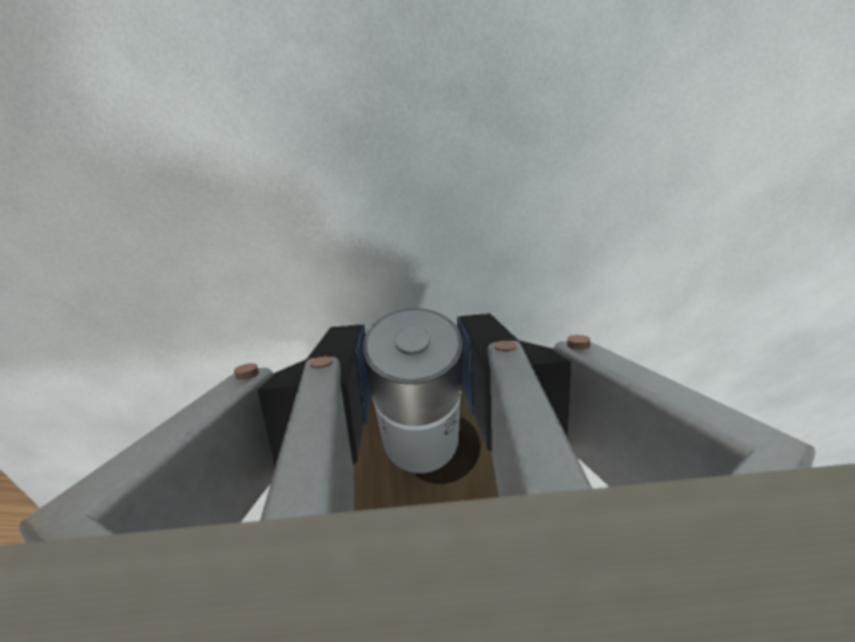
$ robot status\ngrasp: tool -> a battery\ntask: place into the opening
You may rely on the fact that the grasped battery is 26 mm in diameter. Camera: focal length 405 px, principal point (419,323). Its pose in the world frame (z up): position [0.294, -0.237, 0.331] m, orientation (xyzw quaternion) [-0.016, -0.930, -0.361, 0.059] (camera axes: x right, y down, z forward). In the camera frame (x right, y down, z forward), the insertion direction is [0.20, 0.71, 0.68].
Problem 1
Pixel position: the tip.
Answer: (420,436)

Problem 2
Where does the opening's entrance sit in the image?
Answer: (442,446)

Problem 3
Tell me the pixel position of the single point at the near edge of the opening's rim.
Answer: (454,481)

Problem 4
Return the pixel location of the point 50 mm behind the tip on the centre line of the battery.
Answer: (412,342)

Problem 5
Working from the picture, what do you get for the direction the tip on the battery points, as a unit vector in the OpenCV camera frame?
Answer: [0.04, 0.69, 0.72]

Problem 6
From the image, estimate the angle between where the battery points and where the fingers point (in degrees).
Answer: 62 degrees

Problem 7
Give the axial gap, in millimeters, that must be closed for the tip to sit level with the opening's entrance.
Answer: 4.0 mm

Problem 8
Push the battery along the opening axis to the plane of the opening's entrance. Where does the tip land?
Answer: (422,442)

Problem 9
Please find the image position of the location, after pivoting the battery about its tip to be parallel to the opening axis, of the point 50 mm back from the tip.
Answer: (383,338)

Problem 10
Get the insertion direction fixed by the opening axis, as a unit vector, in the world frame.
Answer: [-0.21, 0.98, 0.00]

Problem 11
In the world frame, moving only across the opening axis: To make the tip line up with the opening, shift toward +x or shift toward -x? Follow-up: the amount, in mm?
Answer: -x, 6.3 mm

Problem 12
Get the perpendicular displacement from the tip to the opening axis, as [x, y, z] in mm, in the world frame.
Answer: [-6.3, -1.4, 3.1]

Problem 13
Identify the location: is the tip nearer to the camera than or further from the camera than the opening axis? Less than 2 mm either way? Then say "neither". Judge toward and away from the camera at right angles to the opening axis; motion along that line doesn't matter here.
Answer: further

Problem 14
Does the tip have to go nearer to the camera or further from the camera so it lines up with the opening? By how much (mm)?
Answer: nearer, 4.1 mm

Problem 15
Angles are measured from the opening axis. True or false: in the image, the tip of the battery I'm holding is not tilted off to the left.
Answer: False

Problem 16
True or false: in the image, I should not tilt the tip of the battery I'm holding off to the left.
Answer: True

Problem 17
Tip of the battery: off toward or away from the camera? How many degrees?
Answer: Away, 5°

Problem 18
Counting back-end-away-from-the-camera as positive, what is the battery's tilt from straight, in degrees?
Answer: -5 degrees

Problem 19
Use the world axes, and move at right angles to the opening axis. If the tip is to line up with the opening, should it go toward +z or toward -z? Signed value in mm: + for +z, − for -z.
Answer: 3.1

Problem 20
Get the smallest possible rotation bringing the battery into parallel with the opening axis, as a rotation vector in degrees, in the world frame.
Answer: [3, 1, 9]
